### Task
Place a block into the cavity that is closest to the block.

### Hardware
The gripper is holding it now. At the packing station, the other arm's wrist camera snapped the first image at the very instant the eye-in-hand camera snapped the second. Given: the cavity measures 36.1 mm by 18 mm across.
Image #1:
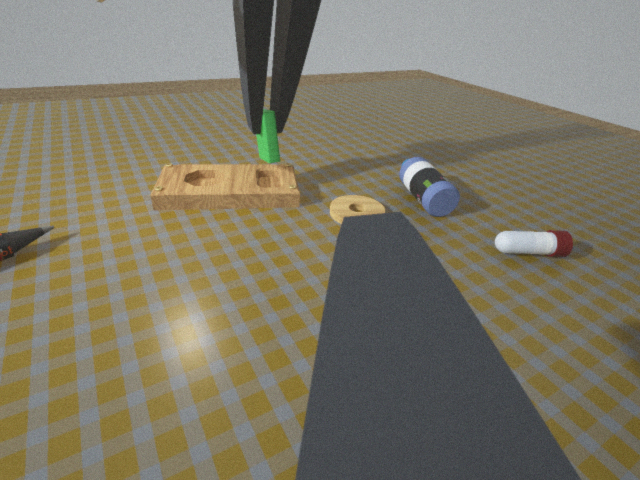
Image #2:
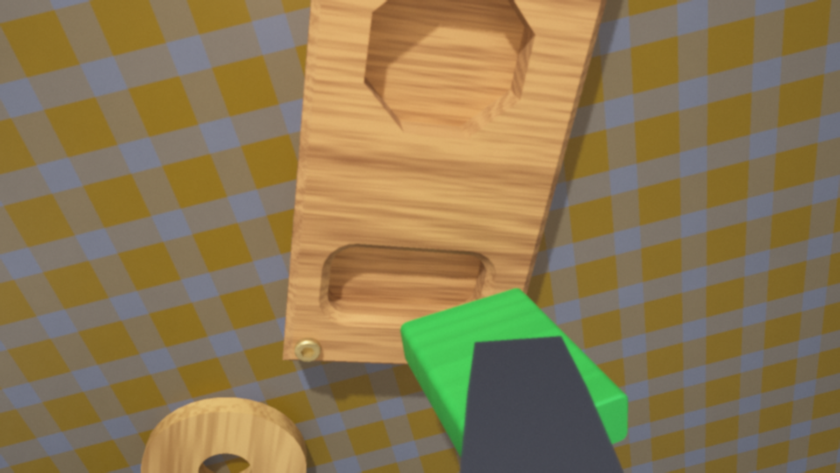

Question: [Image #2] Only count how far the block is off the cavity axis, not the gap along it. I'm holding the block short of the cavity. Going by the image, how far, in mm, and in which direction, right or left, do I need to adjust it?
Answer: 9.8 mm, left
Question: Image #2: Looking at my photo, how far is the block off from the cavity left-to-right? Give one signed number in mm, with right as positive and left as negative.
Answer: +9.8 mm
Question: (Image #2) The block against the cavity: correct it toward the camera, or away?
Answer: toward the camera
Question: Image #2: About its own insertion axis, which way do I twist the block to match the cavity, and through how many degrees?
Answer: Clockwise, through 16 degrees.
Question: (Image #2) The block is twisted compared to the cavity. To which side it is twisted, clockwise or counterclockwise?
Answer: Counterclockwise
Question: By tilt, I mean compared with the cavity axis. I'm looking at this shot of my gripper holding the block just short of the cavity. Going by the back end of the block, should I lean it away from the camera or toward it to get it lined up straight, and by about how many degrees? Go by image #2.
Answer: Away from the camera, 2°
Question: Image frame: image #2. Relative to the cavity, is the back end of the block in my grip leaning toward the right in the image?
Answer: Yes
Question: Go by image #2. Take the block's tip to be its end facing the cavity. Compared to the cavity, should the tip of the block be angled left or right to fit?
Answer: Right.
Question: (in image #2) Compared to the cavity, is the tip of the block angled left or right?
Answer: Left.
